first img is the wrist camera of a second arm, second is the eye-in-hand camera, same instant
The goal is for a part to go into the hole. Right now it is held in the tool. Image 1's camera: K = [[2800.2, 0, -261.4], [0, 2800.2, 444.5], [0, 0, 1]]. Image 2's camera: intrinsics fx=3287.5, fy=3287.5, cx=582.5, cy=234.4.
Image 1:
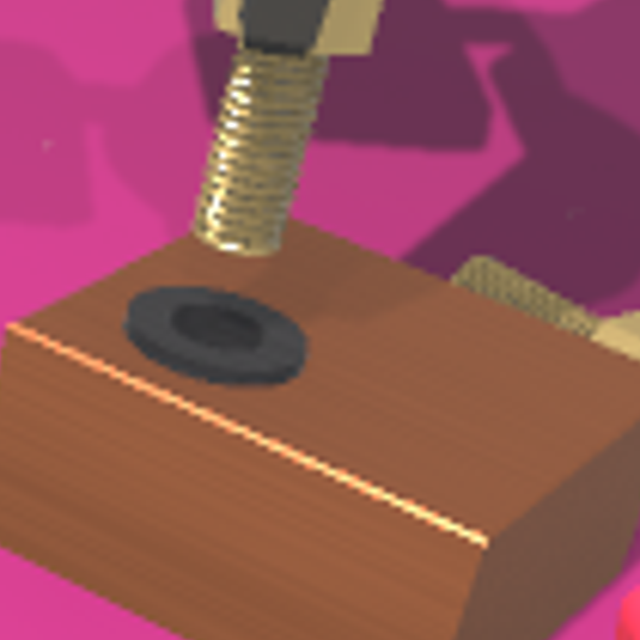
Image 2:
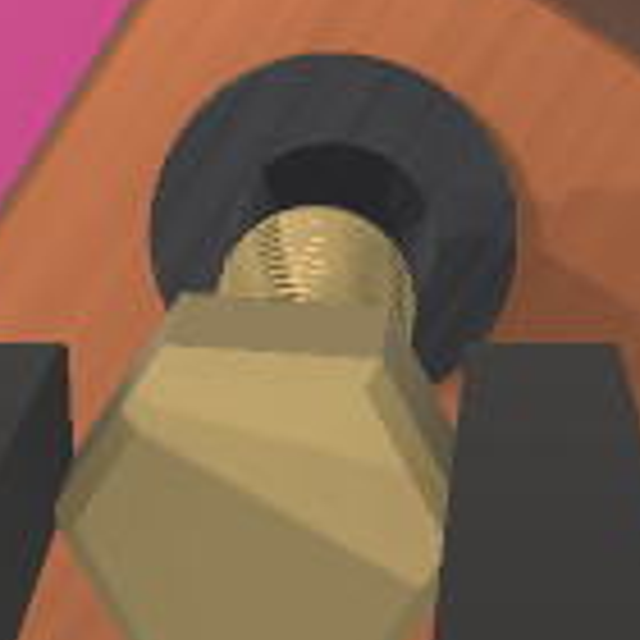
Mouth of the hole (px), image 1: [218, 327]
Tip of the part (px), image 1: [236, 237]
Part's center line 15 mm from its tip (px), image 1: [268, 107]
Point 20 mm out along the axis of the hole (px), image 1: [261, 158]
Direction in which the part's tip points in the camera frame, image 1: [-0.14, 0.87, 0.48]
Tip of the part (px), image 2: [318, 294]
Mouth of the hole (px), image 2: [333, 240]
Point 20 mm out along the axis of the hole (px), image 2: [303, 365]
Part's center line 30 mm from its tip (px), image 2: [266, 518]
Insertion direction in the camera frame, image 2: [0.00, -0.30, 0.95]
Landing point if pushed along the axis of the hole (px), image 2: [333, 231]
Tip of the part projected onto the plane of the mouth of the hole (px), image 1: [213, 326]

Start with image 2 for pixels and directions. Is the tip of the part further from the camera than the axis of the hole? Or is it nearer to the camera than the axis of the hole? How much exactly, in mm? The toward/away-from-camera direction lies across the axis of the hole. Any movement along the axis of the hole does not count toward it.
Nearer, 1 mm

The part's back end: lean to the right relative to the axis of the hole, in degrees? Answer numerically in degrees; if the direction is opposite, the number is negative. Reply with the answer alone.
0

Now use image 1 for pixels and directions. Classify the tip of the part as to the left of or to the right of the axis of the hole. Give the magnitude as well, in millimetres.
Left, 1 mm
